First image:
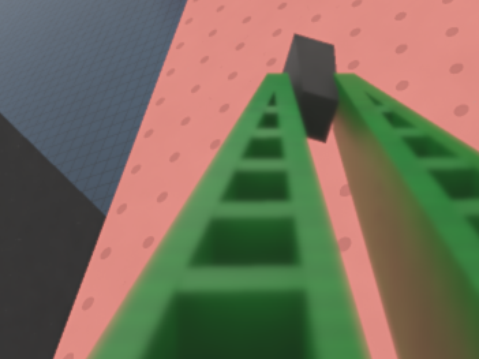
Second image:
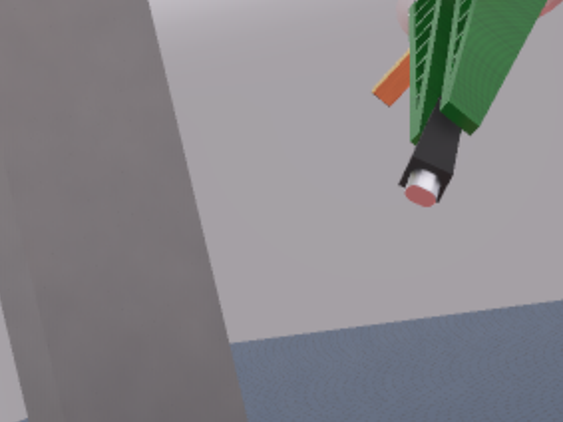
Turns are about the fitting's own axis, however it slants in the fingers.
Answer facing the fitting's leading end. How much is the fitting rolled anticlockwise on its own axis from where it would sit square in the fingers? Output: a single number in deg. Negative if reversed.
16

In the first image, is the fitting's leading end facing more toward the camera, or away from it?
away
